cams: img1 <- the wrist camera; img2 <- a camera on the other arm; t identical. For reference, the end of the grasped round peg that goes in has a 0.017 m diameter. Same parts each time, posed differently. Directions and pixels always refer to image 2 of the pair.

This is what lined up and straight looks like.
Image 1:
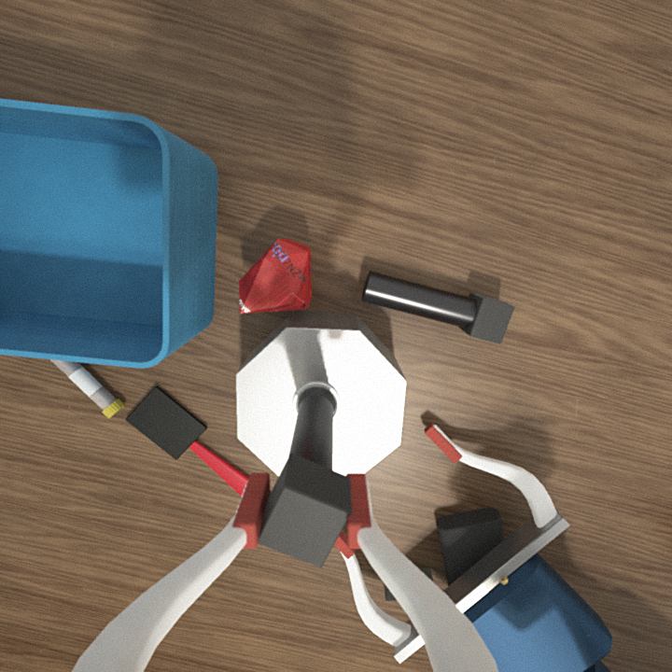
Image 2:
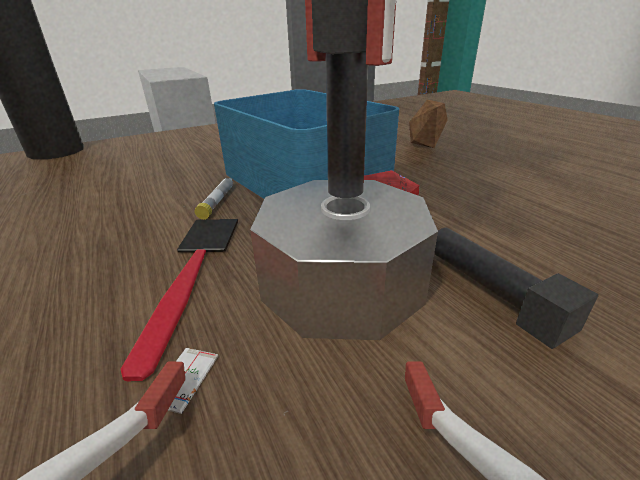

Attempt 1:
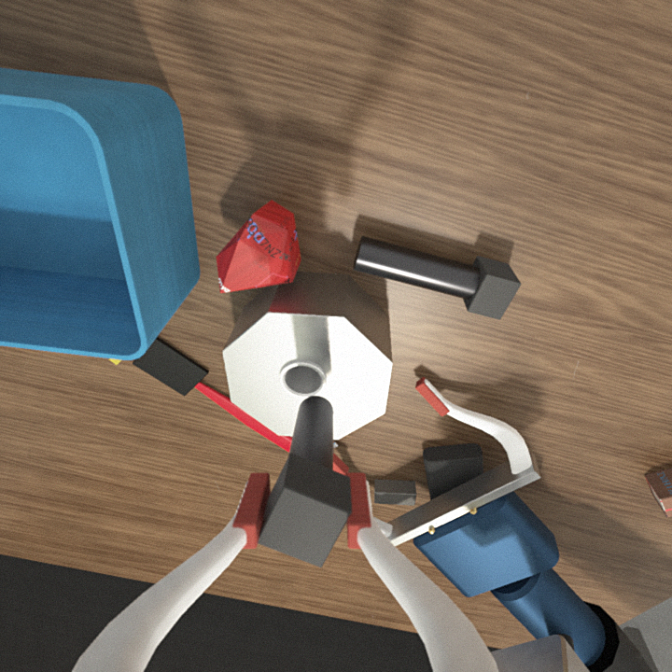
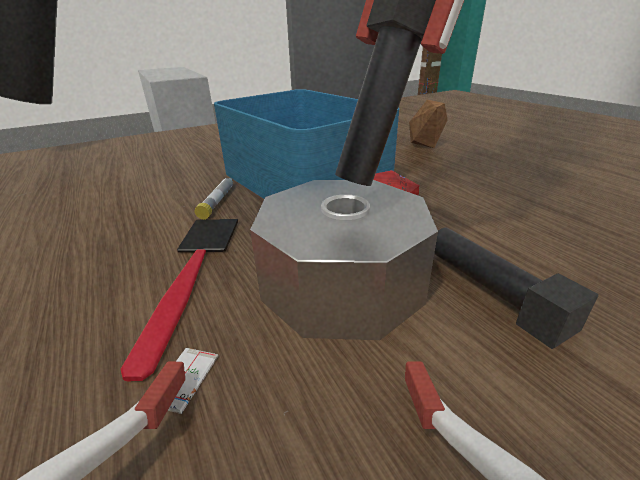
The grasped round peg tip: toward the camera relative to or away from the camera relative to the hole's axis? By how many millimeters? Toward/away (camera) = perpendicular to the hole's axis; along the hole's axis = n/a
Toward, 8.7 mm
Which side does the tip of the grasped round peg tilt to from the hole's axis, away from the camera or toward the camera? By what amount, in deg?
Toward, 13 degrees
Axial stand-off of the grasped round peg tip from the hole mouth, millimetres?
16.3 mm

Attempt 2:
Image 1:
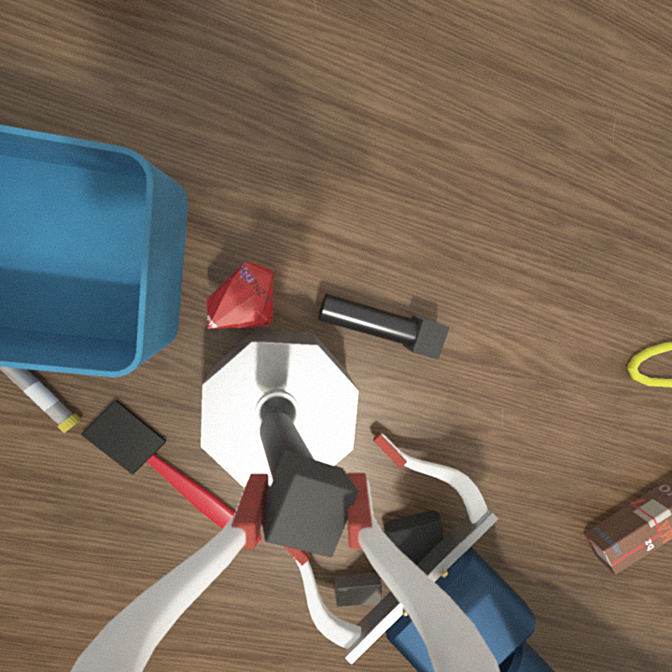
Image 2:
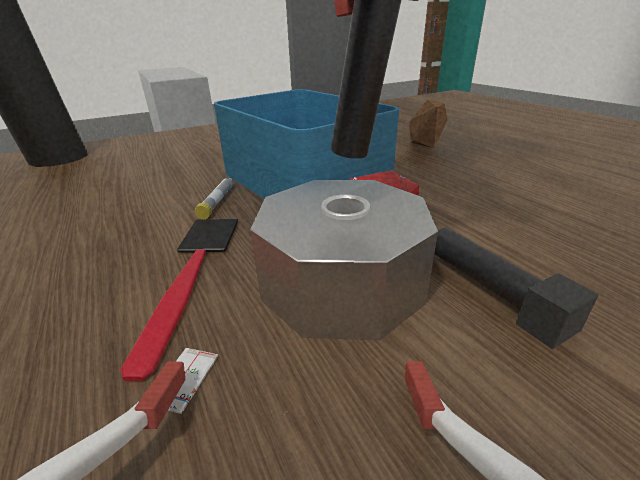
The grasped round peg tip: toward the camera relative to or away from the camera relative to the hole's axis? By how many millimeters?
Away, 1.5 mm
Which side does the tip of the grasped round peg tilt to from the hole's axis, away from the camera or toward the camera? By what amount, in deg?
Away, 2 degrees
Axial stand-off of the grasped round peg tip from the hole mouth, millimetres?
25.9 mm

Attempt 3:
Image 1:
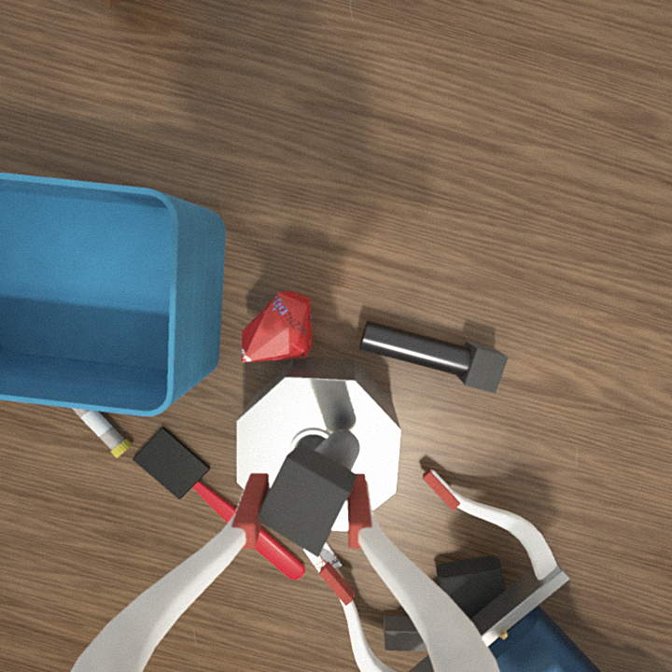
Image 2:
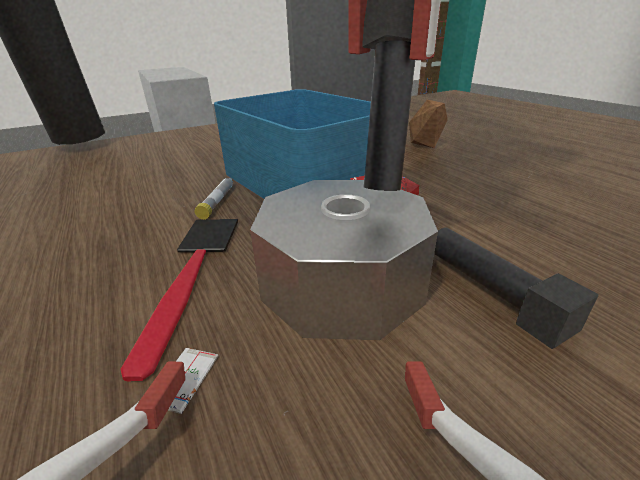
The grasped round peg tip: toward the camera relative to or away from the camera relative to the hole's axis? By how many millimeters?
Toward, 3.2 mm
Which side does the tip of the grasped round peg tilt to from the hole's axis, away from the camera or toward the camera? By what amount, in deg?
Toward, 16 degrees
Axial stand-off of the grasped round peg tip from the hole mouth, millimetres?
10.2 mm
